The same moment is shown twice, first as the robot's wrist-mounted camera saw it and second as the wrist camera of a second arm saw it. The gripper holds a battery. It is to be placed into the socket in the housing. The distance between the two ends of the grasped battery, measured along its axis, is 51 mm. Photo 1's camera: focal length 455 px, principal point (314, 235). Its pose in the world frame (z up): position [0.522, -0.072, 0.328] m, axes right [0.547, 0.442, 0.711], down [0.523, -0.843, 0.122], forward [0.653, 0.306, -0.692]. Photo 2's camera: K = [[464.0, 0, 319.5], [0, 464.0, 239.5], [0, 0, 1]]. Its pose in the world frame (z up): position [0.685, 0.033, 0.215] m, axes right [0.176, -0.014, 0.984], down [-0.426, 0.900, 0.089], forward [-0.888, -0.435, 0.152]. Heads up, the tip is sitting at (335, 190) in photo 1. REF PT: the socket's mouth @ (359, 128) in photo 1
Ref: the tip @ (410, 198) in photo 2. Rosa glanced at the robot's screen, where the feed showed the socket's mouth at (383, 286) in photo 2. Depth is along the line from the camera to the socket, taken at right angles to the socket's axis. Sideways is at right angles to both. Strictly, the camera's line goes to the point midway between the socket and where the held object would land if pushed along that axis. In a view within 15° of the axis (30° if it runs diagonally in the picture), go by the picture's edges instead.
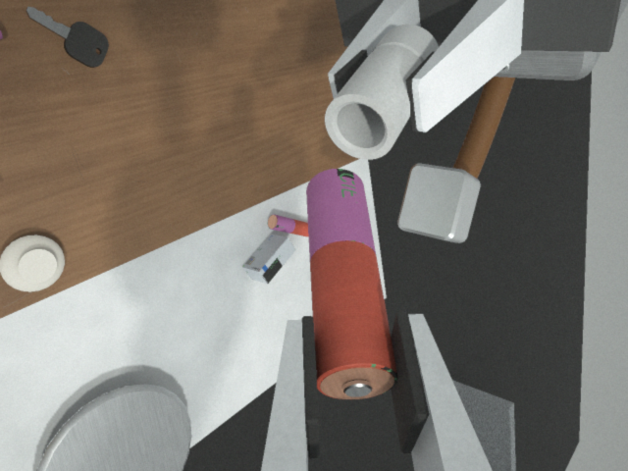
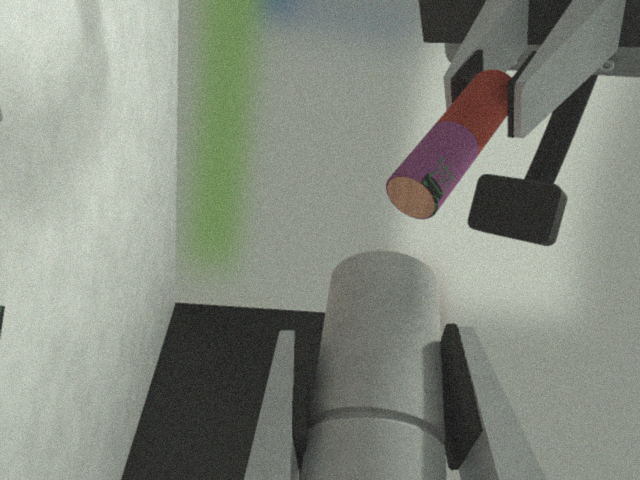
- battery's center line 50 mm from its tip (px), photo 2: (494, 91)
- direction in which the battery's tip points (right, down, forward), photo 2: [-0.58, 0.67, -0.46]
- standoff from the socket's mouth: 28 mm
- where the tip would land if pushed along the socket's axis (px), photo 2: (409, 289)
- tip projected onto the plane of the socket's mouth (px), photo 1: (375, 127)
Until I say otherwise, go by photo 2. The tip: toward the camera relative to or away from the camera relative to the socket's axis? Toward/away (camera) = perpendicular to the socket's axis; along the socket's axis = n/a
away
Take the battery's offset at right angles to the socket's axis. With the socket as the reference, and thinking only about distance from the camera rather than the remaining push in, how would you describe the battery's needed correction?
Closer to the camera
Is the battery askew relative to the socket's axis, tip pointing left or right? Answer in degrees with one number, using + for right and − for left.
-28
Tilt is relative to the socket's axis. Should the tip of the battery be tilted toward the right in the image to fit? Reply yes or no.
yes
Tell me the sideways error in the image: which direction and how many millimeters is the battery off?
Right, 5 mm
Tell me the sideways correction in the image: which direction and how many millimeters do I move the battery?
Left, 5 mm
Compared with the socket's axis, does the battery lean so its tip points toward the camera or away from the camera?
away
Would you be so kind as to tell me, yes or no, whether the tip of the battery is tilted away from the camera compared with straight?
Yes
